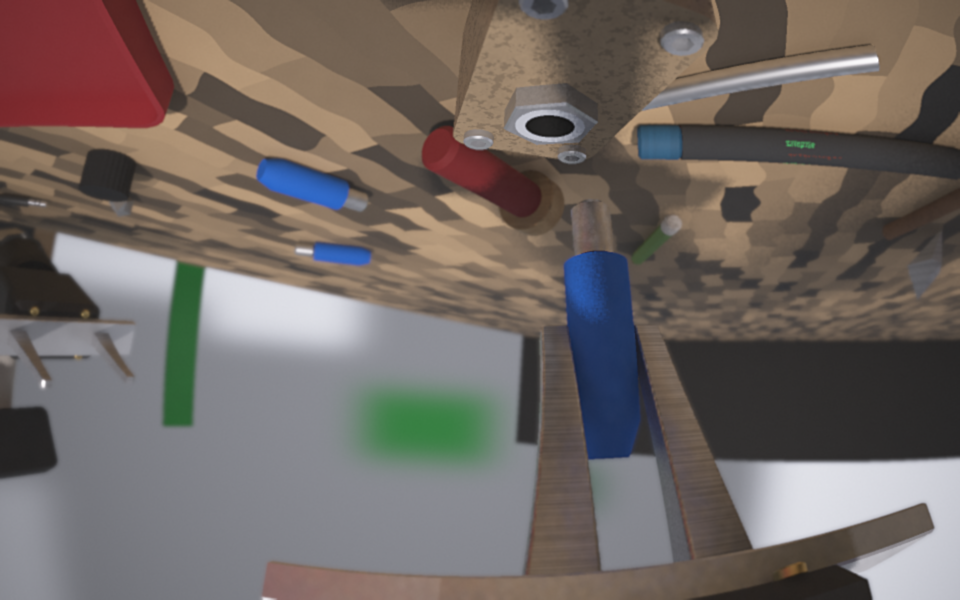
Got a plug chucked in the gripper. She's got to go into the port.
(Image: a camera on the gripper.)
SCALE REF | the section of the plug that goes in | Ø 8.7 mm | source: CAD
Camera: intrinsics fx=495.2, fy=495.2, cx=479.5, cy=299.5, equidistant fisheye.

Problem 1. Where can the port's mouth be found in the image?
x=549, y=126

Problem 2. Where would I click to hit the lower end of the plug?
x=589, y=205

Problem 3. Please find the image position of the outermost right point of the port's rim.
x=574, y=127

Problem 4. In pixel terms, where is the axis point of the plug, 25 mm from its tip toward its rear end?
x=599, y=314

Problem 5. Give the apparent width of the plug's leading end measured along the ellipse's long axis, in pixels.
27

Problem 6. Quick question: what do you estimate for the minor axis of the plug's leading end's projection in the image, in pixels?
13

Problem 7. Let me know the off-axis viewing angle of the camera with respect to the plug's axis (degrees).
61

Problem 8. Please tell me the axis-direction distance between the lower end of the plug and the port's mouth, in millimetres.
7.8

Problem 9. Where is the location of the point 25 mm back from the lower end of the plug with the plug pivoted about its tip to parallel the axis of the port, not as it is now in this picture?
x=587, y=319

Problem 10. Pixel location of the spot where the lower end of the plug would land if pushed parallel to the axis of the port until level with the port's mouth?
x=589, y=173

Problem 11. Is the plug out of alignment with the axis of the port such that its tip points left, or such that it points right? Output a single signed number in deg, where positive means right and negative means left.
-5

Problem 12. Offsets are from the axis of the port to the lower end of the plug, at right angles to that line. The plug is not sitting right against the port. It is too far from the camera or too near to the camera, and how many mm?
Too far from the camera, by 22.4 mm.

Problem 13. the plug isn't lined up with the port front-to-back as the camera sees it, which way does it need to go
forward, toward the camera

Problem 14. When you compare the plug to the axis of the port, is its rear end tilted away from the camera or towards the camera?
towards
